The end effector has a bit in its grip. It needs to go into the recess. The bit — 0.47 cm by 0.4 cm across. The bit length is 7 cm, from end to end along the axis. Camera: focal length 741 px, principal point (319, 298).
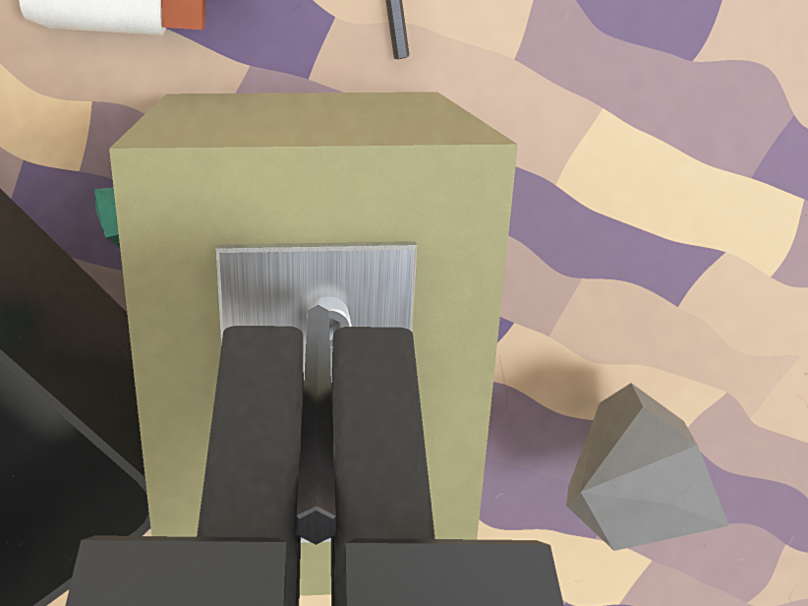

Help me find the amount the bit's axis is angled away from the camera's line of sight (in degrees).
18°

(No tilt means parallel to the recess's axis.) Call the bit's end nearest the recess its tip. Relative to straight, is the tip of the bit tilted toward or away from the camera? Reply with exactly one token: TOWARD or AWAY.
AWAY

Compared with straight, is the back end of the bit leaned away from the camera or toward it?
Toward the camera

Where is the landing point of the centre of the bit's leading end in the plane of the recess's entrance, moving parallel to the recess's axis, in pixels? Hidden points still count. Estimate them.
(316, 302)

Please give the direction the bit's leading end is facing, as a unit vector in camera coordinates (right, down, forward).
[0.00, -0.29, 0.96]

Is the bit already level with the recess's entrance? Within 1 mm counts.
No

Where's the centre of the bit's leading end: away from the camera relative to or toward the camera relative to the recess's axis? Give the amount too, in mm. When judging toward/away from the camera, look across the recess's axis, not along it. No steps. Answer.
Toward, 6.3 mm

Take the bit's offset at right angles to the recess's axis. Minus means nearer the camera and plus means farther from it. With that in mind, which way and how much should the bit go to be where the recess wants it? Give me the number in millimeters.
+6.3 mm

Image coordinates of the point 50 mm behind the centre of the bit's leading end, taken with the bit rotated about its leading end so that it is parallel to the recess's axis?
(337, 471)

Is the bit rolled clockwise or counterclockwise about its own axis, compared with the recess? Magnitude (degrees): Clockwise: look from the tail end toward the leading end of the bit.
Clockwise, 1°

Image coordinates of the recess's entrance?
(329, 329)

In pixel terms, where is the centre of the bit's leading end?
(318, 315)

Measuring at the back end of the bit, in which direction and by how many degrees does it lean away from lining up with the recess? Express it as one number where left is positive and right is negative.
+2°
